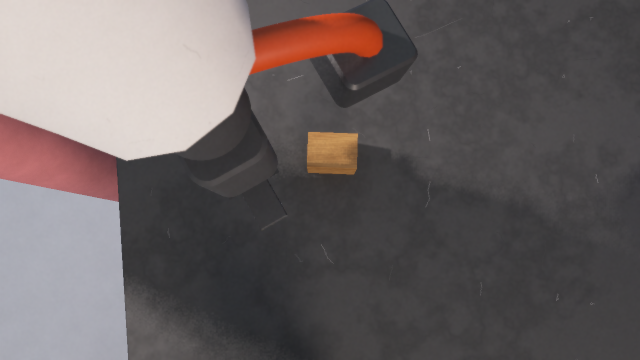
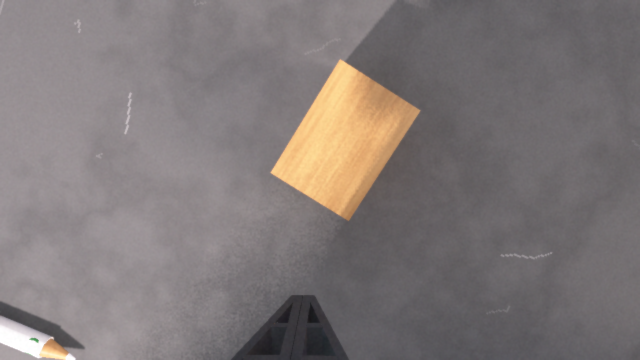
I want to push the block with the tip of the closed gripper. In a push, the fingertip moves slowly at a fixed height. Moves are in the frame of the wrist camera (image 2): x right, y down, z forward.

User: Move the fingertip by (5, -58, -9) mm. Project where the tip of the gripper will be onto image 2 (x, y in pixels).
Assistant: (318, 142)

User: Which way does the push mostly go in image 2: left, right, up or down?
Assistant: up

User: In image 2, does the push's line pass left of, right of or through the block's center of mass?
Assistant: Left of it

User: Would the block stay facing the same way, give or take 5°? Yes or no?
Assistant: No
